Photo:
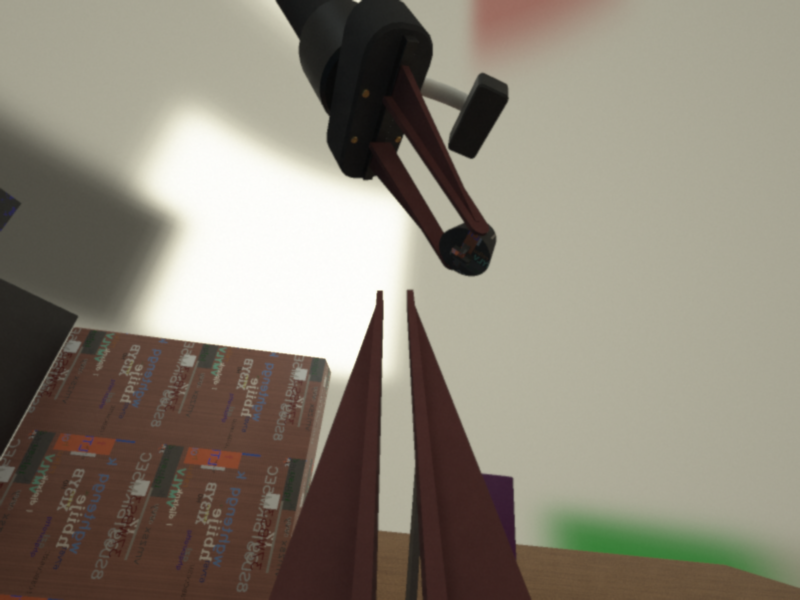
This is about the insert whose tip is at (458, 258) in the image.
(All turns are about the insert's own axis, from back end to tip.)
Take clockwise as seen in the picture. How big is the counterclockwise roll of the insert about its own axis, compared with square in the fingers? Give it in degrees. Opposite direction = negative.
7.6
